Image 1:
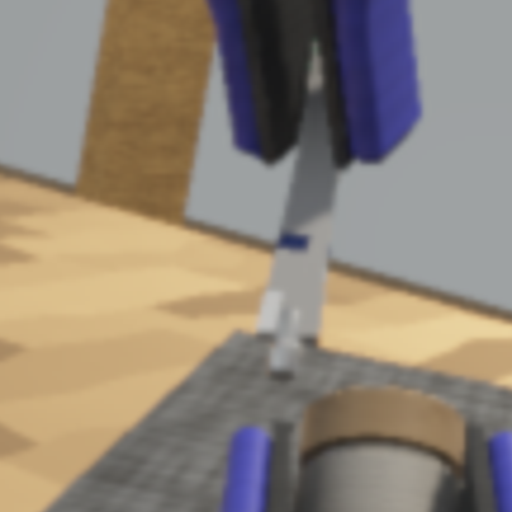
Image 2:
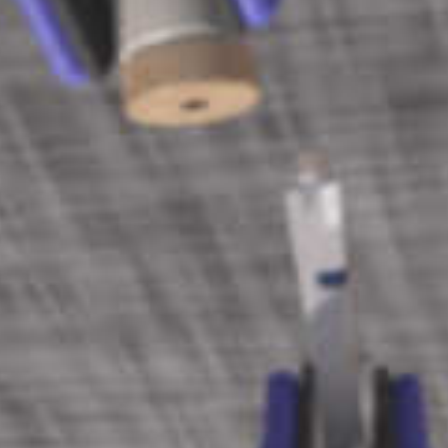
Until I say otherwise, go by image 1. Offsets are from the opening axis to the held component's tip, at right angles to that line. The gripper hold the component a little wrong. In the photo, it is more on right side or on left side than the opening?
Left side
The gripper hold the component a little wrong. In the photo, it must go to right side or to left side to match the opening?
Right side
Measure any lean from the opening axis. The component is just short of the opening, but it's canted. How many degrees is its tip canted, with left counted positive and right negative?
+3°
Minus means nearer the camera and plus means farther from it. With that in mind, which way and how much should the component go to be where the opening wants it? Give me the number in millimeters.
-7.7 mm
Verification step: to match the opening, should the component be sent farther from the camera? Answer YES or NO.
NO
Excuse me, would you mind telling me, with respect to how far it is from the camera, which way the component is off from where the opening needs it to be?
Too far from the camera
